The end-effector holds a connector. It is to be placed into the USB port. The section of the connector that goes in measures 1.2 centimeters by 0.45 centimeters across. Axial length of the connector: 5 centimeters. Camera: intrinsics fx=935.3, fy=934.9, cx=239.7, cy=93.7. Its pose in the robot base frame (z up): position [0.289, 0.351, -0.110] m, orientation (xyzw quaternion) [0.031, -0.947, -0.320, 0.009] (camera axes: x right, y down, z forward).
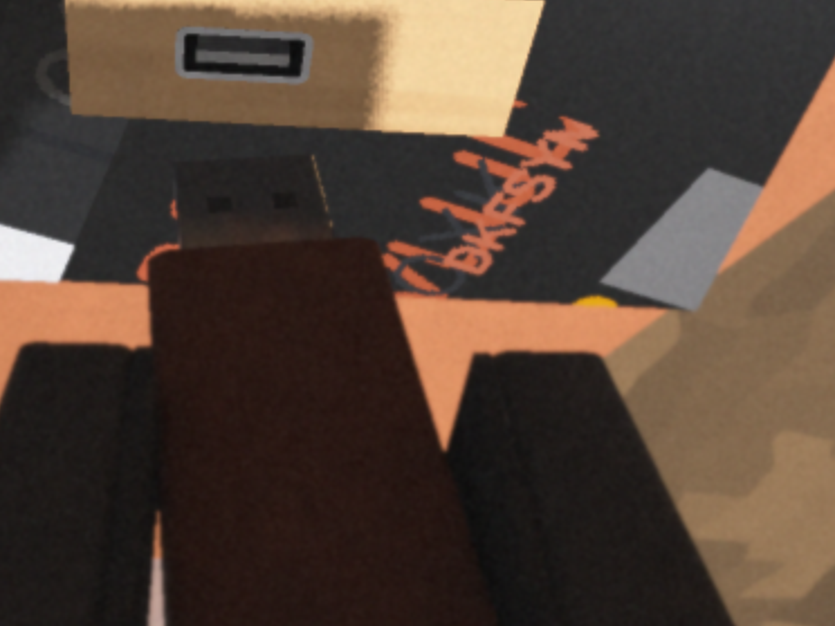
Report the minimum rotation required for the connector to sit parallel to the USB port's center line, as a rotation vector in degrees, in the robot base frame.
[0, 7, 0]

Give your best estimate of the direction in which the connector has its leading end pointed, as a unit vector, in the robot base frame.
[0.12, 0.00, -0.99]

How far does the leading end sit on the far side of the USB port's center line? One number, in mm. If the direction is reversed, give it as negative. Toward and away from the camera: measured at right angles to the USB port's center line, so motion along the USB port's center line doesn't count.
0.0

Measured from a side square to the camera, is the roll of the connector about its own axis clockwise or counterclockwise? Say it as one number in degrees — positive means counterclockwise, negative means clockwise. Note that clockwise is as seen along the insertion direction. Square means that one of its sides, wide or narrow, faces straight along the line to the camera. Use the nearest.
-9

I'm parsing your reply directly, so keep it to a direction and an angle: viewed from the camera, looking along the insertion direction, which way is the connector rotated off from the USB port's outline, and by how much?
counterclockwise 2°
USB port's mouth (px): x=243, y=55
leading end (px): x=243, y=175
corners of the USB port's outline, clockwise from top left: x=184, y=33, x=305, y=39, x=300, y=77, x=182, y=71
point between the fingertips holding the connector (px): x=304, y=419
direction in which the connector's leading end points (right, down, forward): [-0.11, -0.61, 0.79]
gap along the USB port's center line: 18.1 mm
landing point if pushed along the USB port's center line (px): x=243, y=55
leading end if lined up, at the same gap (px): x=243, y=175
